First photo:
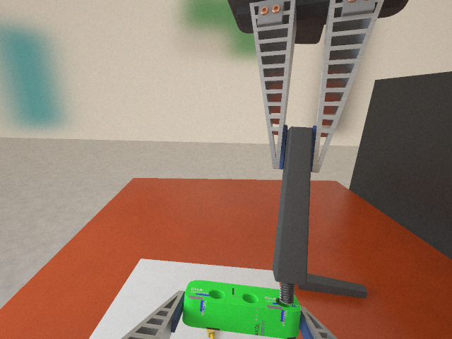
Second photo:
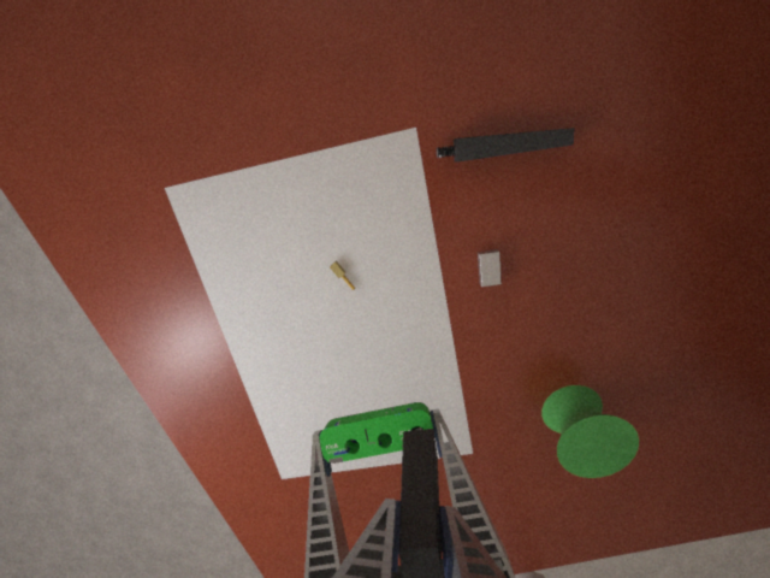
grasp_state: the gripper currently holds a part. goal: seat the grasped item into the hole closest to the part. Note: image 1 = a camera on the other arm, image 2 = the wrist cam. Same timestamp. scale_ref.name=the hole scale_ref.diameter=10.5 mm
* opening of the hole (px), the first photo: (283, 302)
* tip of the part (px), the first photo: (286, 300)
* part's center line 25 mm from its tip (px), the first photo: (289, 264)
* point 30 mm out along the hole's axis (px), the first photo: (288, 258)
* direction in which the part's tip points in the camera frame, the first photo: [-0.08, 1.00, -0.02]
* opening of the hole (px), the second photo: (417, 434)
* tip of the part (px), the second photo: (420, 434)
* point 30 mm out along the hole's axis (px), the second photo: (418, 453)
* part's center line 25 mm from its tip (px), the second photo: (420, 451)
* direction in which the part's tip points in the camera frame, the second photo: [0.10, 0.00, 1.00]
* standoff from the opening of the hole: 1.3 mm
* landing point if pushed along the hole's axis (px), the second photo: (420, 434)
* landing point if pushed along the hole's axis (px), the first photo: (286, 302)
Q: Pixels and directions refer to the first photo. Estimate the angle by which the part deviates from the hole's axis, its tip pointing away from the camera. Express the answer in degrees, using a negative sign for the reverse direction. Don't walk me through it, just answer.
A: 1
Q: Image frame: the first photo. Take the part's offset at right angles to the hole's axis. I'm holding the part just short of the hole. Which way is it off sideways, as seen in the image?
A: Right.
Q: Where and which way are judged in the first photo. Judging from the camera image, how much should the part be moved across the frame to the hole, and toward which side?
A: 1.6 mm toward the left
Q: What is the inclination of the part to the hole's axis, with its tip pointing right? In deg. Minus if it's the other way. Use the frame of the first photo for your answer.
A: 1
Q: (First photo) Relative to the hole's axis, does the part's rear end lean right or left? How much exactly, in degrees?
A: 1 deg left
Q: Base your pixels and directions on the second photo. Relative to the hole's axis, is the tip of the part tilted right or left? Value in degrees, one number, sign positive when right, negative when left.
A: 1
